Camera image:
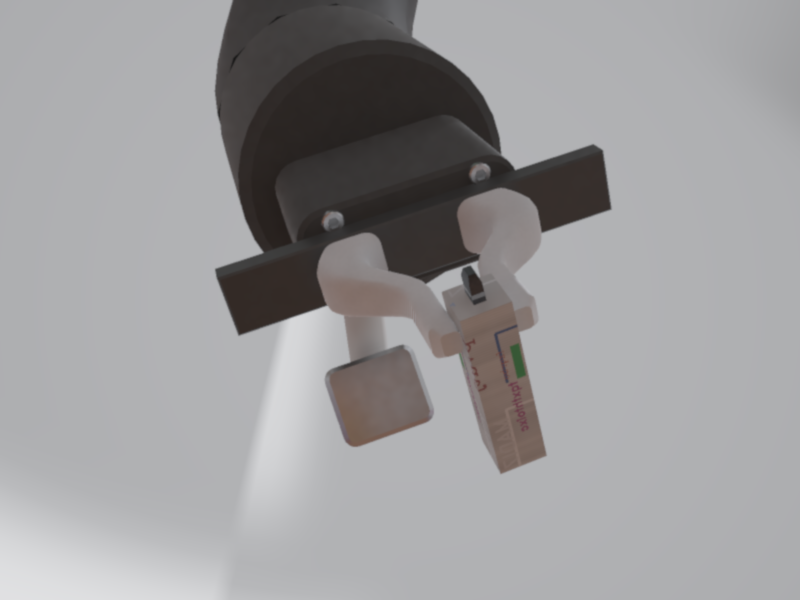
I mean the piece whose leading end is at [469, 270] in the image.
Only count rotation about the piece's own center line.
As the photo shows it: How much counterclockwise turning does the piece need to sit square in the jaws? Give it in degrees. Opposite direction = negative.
0
